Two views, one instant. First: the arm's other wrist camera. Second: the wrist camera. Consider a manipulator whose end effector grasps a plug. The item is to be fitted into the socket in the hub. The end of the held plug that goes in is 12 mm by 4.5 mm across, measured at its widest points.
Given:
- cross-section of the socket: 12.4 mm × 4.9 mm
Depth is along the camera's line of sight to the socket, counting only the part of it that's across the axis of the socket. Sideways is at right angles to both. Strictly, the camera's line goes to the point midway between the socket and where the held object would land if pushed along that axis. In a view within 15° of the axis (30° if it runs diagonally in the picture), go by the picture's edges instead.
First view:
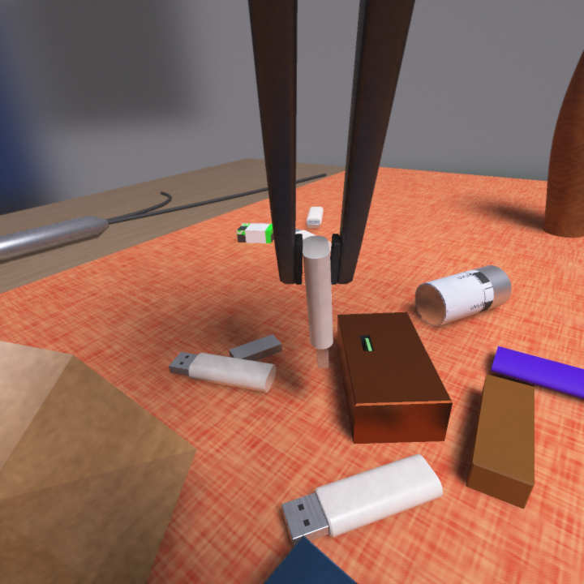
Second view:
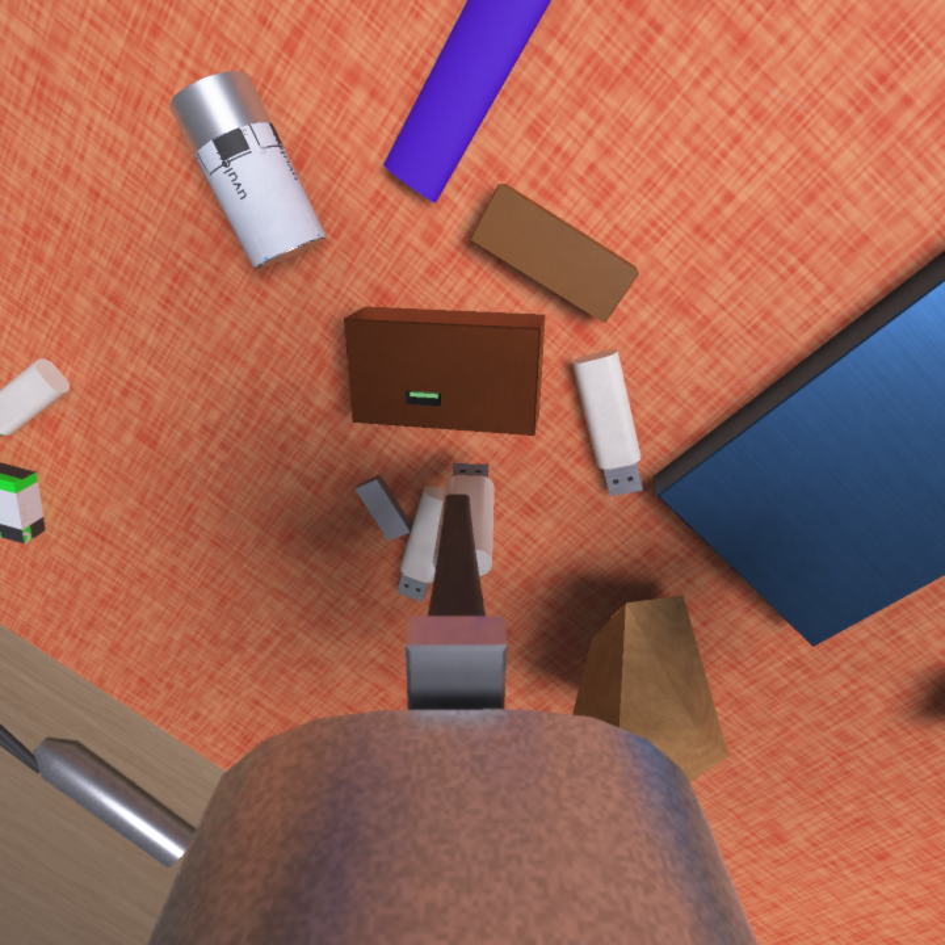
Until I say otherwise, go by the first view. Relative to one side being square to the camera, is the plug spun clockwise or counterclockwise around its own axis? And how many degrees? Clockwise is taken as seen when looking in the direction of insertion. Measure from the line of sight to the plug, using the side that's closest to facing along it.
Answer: counterclockwise, 2°
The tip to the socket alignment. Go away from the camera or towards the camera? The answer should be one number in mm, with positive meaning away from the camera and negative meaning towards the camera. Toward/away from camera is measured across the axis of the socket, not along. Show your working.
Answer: The first view: tip at [322, 357], socket at [366, 342]
The second view: tip at [471, 469], socket at [423, 398]
Let g be the gap along the axis, d the offset away from the first view's camera, and s the offset to the right in the first view
s ≈ -19.0 mm
In the first view it looks -7.5 mm out along the axis: 0.81 g + 0.59 d + 0.04 s = -7.5
In the second view it looks 27.4 mm across the axis (right is positive): -0.88 d - 0.48 s = 27.4
Solving: g = 6.8 mm, d = -20.8 mm
So: 20.8
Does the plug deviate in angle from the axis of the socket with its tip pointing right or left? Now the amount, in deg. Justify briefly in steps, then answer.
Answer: Tip at [322, 357]
50 mm back along its center line: [316, 253]
If it were straight, that would be at [321, 244]
The difference has a component of 3.9 px left
At about 2.91 px/mm, that's 3.9 / 2.91 = 1.3 mm
Its rear end leans asin(1.3 / 50) = 1° that way, so its tip points right
So: right, 1°
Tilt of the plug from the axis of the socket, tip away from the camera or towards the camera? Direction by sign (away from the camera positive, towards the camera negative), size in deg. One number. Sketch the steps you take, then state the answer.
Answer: Tip at [322, 357]
50 mm back along its center line: [316, 253]
If it were straight, that would be at [321, 244]
The difference has a component of 7.6 px towards the camera
At about 1.13 px/mm, that's 7.6 / 1.13 = 6.7 mm
Its rear end leans asin(6.7 / 50) = 8° that way, so its tip points away from the camera
So: 8
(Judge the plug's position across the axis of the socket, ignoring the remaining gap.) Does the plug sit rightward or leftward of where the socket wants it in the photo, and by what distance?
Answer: Leftward, 19.0 mm
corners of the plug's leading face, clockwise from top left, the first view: [316, 347], [326, 347], [329, 368], [317, 368]
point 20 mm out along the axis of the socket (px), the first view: [368, 305]
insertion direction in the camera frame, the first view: [0.05, 0.88, 0.48]
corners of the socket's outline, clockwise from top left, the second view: [405, 390], [440, 392], [441, 406], [405, 404]
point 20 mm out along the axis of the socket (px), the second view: [407, 419]
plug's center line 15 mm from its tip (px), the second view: [469, 491]
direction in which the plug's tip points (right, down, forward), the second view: [0.05, -0.48, 0.88]
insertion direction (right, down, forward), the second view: [0.17, -0.43, 0.89]
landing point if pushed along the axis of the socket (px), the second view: [474, 461]
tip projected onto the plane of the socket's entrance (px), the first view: [322, 370]
